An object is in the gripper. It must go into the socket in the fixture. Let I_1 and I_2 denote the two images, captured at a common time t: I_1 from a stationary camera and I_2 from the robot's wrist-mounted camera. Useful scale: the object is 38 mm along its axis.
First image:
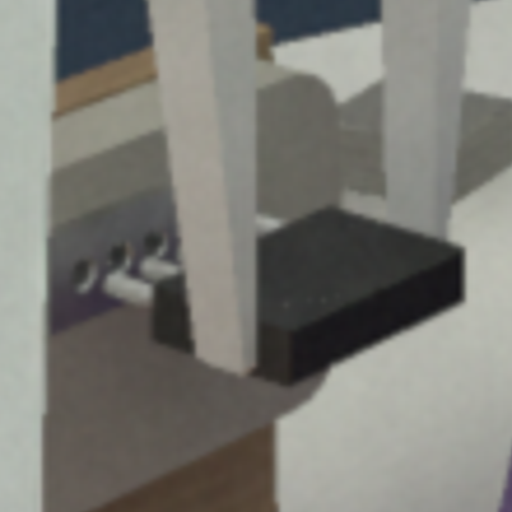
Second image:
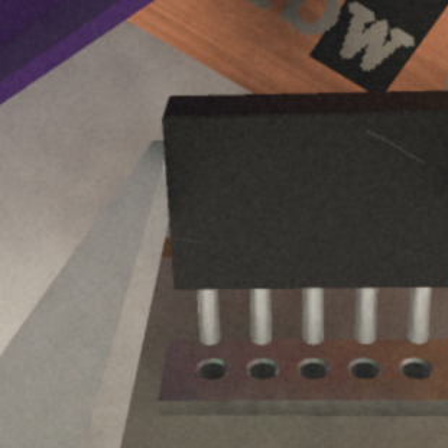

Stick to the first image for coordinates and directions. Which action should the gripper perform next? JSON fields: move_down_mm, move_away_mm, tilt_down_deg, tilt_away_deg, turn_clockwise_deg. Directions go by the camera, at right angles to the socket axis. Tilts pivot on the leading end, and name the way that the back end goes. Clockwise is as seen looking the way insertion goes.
{"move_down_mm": -0.1, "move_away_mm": -0.2, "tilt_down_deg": 0, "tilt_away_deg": 0, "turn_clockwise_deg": 0}
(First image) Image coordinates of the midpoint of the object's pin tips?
[183, 252]
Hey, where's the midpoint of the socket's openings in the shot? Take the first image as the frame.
[155, 242]
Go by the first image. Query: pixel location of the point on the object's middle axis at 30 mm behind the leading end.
[335, 301]
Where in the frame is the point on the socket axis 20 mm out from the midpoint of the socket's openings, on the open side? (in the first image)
[254, 274]
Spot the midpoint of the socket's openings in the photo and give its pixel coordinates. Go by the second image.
[313, 368]
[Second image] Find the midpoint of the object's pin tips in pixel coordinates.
[313, 338]
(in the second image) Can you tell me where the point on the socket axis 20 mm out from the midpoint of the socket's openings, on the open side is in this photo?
[314, 257]
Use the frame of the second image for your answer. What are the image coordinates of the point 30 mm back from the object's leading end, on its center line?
[314, 160]
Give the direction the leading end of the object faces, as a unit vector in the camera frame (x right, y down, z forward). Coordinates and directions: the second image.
[0.03, 0.91, 0.40]
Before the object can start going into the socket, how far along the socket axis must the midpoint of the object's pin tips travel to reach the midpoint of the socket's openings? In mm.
5.6 mm
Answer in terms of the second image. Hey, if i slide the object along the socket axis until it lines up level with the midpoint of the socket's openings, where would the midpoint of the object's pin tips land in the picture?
[312, 367]
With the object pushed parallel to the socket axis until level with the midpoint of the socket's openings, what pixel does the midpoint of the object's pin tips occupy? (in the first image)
[156, 243]
